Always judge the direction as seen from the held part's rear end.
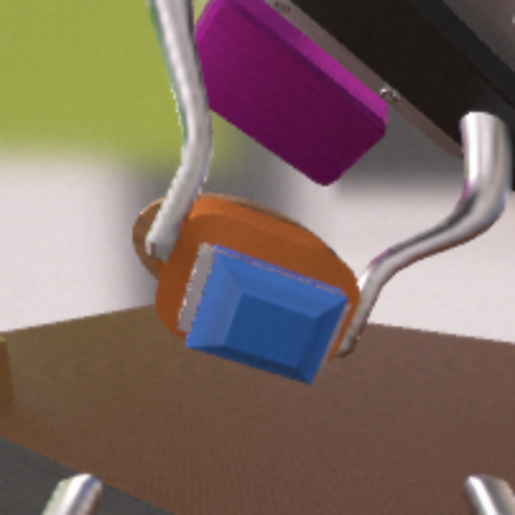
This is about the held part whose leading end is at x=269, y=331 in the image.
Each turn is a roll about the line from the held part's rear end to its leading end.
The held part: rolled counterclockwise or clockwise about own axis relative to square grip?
Clockwise

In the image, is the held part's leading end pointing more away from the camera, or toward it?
Toward

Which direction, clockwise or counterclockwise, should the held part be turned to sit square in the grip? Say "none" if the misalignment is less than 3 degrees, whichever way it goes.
Counterclockwise
